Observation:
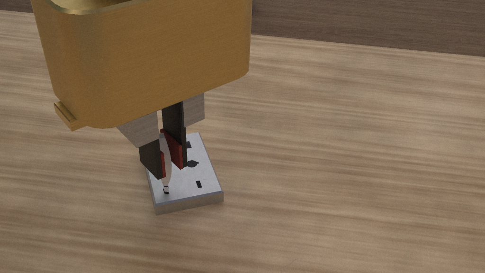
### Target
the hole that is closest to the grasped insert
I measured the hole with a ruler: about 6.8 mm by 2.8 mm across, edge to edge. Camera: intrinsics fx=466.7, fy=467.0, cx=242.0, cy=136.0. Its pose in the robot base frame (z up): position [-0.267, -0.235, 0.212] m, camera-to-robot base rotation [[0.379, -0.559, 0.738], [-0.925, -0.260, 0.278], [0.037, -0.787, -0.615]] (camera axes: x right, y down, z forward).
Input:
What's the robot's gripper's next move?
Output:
It's lined up and straight, so slide it straight in.
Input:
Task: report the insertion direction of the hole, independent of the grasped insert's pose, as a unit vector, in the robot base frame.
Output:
[0.00, 0.00, -1.00]
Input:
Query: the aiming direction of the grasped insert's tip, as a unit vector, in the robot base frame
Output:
[0.00, 0.00, -1.00]
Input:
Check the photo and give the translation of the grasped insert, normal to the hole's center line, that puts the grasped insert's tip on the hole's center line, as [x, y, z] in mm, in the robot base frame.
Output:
[-0.1, 0.0, 0.0]
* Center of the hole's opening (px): (165, 190)
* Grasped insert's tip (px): (165, 189)
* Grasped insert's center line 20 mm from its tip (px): (163, 164)
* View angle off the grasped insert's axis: 46°
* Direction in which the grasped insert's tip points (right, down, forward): [-0.04, 0.79, 0.61]
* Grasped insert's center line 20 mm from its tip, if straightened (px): (163, 164)
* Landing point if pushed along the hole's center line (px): (166, 190)
